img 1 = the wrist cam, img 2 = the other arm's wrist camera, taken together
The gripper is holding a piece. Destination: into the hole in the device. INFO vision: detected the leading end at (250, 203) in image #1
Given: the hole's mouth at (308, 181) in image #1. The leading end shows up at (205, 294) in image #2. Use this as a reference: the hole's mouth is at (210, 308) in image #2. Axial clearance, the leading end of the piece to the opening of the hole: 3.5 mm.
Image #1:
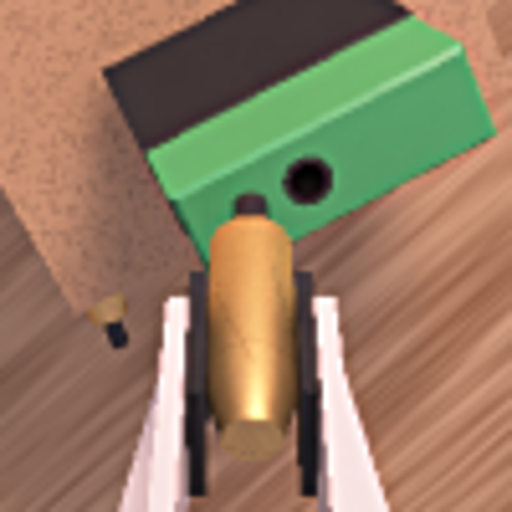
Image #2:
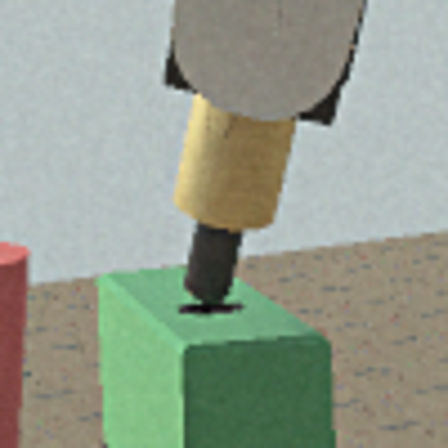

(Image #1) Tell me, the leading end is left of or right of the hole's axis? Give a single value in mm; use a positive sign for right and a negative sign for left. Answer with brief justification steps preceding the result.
Leading end at (250, 203), hole at (308, 181)
Gap along the axis ≈ 3.5 mm
Pushed straight in, it lands at (244, 195)
Its miss has a component of 63.4 px left
Scale that way ≈ 6.3 px/mm
Offset = 63.4 / 6.3 = 10.1 mm
=> -10.1

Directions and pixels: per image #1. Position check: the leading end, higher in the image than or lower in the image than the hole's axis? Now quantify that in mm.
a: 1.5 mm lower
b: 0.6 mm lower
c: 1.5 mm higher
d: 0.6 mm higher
a

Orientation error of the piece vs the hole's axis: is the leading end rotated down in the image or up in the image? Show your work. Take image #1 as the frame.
Leading end at (250, 203)
30 mm back along its center line: (251, 339)
If it were straight, that would be at (303, 281)
The difference has a component of 59.1 px down in the image
At about 7.02 px/mm, that's 59.1 / 7.02 = 8.4 mm
Its back end leans asin(8.4 / 30) = 16° that way, so its leading end points up in the image
=> Up

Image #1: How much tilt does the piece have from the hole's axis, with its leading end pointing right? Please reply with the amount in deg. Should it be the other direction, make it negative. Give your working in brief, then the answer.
Leading end at (250, 203)
30 mm back along its center line: (251, 339)
If it were straight, that would be at (303, 281)
The difference has a component of 48.4 px left
At about 7.48 px/mm, that's 48.4 / 7.48 = 6.5 mm
Its back end leans asin(6.5 / 30) = 13° that way, so its leading end points right
=> 13
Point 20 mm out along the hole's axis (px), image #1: (347, 226)
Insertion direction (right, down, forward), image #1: [-0.23, -0.30, 0.92]
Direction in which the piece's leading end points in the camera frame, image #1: [-0.01, -0.56, 0.83]
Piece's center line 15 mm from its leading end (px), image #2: (231, 174)
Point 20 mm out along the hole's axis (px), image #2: (203, 140)
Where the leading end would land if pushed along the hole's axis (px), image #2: (206, 325)
